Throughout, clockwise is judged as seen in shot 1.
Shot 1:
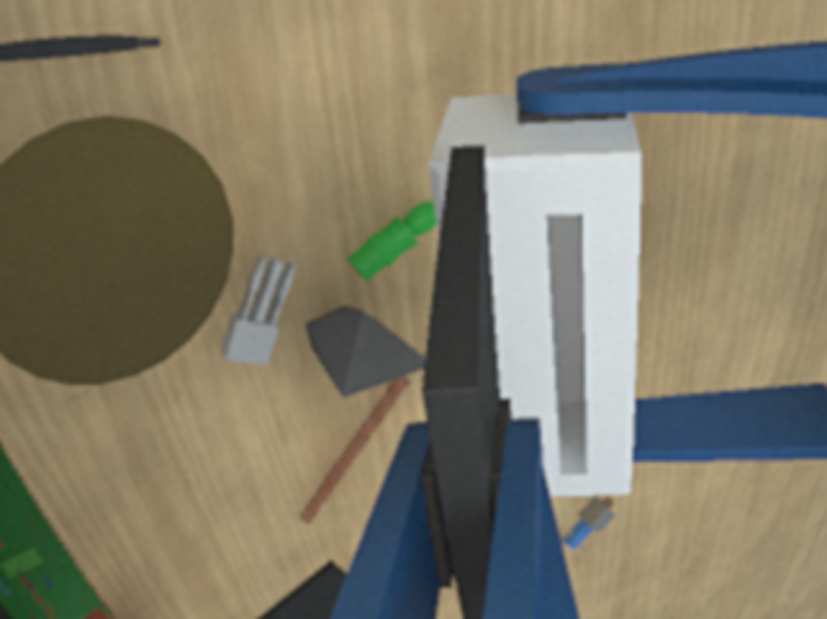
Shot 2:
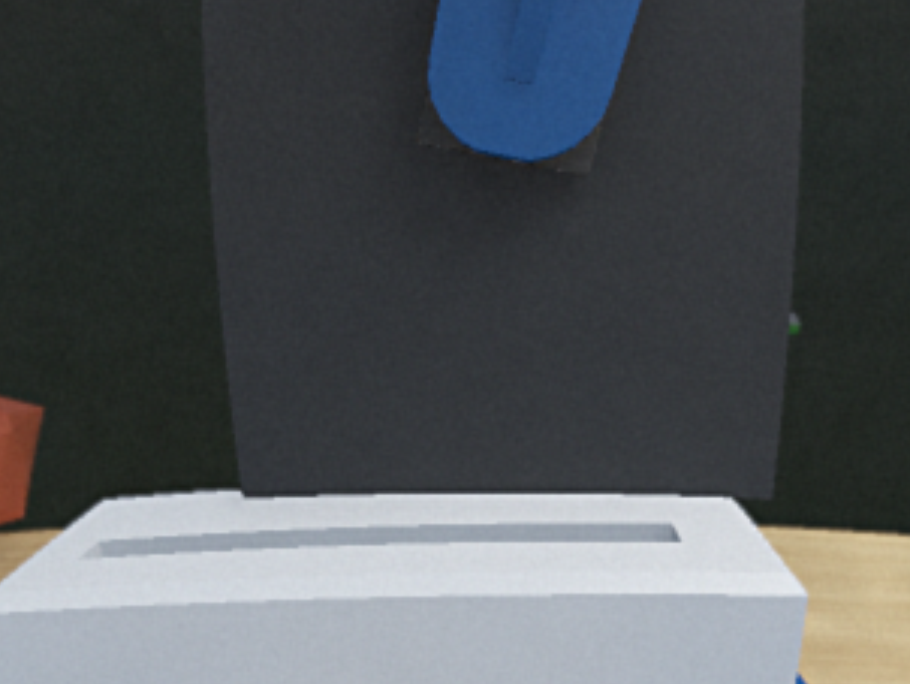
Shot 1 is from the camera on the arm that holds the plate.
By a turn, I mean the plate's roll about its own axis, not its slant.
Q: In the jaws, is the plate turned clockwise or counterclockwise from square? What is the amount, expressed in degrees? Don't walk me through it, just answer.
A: 2° clockwise
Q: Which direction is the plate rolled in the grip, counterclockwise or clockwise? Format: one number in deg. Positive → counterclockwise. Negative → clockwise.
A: -2
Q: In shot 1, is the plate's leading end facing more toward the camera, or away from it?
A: Away
